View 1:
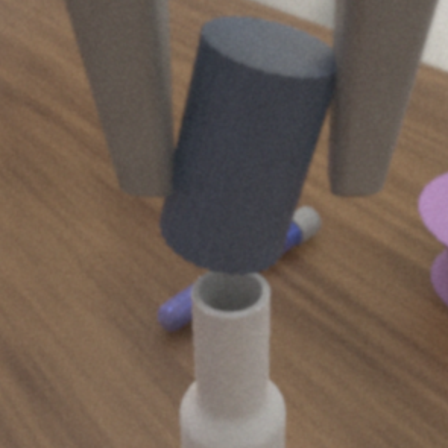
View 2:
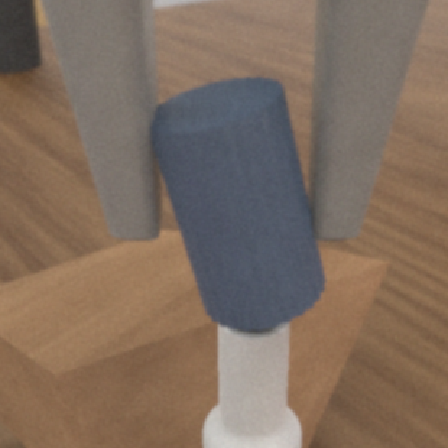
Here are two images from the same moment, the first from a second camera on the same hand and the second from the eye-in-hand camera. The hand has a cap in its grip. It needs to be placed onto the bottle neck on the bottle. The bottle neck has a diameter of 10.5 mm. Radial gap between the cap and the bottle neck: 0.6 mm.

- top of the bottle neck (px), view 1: (230, 290)
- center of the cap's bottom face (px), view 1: (221, 233)
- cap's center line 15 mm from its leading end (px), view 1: (247, 137)
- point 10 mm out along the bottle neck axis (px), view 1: (229, 229)
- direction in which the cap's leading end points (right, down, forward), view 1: [-0.23, 0.86, 0.46]
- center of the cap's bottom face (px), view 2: (264, 290)
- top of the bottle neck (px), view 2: (253, 315)
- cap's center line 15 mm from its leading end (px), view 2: (238, 194)
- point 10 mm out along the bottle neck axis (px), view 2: (254, 256)
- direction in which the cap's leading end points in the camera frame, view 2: [0.23, 0.88, 0.42]
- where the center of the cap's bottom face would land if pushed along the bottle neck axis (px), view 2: (263, 330)
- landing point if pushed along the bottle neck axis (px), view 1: (222, 273)
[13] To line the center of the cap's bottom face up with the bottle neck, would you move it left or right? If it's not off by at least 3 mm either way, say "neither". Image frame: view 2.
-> neither
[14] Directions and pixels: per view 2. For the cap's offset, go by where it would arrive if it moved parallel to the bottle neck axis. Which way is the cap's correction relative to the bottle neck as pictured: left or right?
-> Left
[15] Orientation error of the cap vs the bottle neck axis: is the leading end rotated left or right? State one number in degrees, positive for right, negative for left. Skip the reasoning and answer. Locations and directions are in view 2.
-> 14
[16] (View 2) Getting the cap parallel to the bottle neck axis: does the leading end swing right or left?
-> left
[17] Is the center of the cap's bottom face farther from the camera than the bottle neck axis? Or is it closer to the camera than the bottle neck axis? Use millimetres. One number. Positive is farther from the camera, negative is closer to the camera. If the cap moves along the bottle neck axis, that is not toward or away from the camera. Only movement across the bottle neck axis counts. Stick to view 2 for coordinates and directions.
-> -3
